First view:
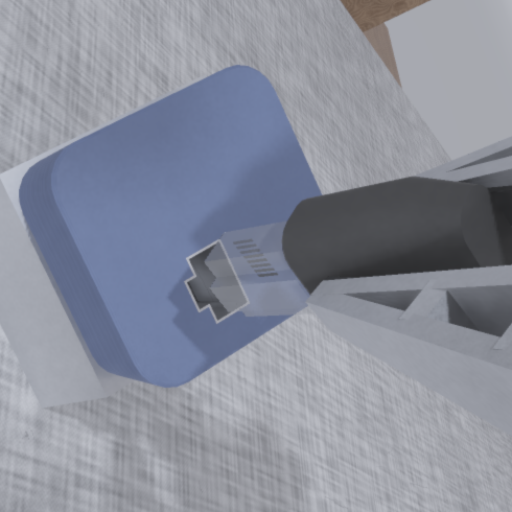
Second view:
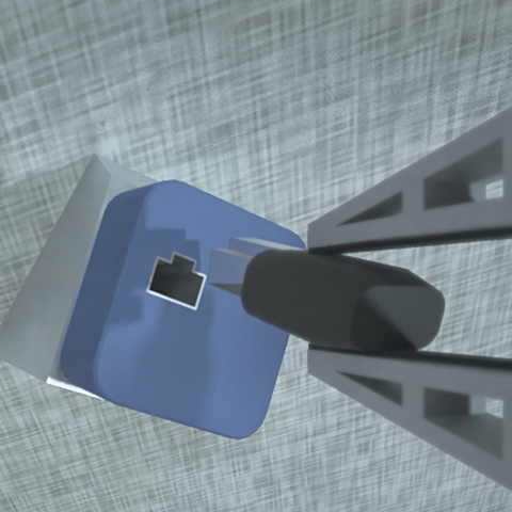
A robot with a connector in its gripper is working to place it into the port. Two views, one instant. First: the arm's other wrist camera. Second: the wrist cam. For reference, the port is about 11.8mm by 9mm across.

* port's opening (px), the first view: (218, 281)
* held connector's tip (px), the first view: (233, 274)
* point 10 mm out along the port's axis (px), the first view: (256, 280)
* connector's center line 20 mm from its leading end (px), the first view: (360, 260)
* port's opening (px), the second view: (176, 283)
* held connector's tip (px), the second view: (236, 266)
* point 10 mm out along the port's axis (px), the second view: (208, 284)
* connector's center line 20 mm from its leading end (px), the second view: (313, 291)
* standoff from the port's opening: 12.1 mm
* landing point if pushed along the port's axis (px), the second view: (196, 267)
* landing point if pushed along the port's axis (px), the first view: (189, 276)
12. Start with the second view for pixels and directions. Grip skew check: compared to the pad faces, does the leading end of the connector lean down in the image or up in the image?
up
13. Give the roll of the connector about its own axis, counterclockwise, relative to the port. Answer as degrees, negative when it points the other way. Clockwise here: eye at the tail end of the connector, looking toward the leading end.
18
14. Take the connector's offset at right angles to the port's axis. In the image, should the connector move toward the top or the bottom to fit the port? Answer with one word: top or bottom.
bottom
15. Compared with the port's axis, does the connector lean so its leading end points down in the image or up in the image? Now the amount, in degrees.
12° up
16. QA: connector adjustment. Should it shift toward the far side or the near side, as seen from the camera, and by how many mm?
Near side, 4.6 mm
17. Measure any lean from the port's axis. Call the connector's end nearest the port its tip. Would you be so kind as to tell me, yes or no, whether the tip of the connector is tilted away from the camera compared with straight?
Yes
